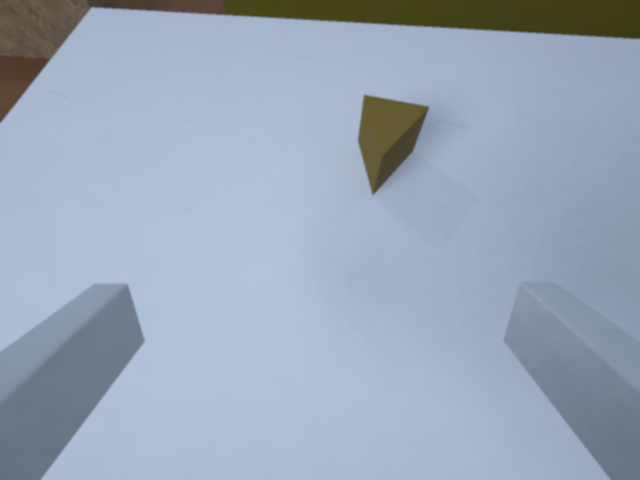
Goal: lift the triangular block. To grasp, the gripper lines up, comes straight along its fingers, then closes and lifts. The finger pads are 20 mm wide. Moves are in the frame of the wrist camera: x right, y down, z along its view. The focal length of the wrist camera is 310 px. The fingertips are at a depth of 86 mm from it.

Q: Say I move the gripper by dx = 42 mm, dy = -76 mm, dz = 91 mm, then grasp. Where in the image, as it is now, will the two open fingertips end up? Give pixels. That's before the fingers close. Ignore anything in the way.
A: (304, 142) and (486, 141)

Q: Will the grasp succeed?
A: Yes

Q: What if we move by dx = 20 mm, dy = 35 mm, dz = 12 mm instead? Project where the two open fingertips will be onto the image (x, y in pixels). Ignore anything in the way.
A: (223, 414) and (551, 414)

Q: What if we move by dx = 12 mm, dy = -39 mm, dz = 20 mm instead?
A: (207, 185) and (510, 183)
